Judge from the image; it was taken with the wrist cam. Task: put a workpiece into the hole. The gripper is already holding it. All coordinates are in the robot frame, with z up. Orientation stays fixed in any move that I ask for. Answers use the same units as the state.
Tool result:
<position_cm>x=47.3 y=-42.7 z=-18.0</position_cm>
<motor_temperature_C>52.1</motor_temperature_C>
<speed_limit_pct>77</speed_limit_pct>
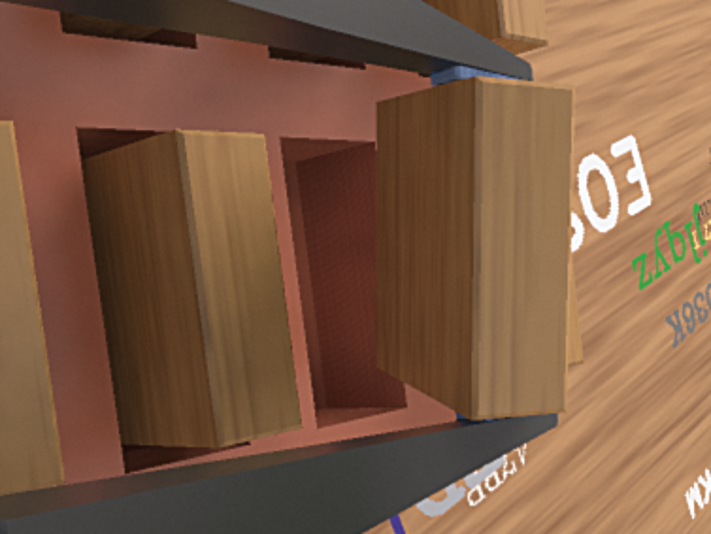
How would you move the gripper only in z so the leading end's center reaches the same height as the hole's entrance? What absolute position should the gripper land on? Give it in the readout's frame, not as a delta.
x=47.3 y=-42.7 z=-19.6
